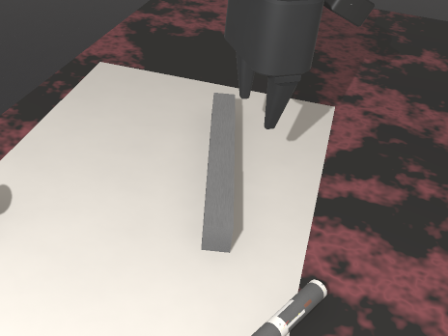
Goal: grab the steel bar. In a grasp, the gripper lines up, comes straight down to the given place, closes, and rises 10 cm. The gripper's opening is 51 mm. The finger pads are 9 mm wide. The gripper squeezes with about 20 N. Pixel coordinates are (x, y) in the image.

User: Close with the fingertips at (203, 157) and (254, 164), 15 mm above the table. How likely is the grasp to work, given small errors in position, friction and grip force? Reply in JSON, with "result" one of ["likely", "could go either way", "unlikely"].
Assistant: {"result": "likely"}
